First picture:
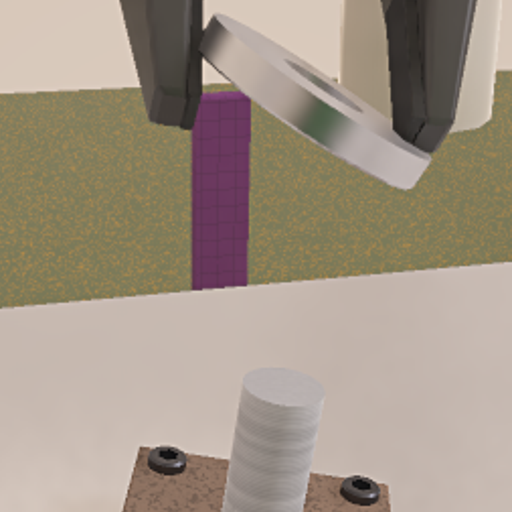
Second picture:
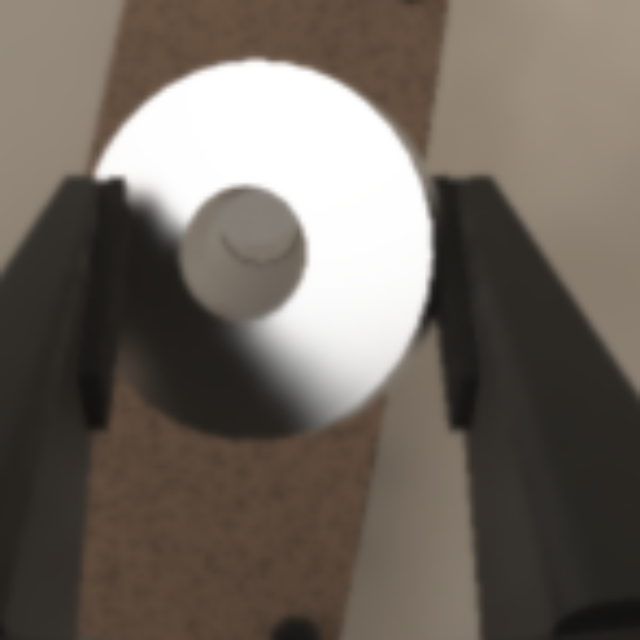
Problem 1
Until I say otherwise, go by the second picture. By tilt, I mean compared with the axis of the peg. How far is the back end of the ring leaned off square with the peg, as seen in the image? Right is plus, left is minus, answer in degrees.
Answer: -25°

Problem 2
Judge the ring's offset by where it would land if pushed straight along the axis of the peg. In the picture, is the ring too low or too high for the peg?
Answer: It's too low in the picture.

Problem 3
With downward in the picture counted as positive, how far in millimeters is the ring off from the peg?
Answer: +7.2 mm

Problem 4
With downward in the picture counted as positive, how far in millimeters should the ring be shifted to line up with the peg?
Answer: -7.2 mm

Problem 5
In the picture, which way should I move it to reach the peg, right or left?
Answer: left

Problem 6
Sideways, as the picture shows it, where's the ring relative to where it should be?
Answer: Too far right
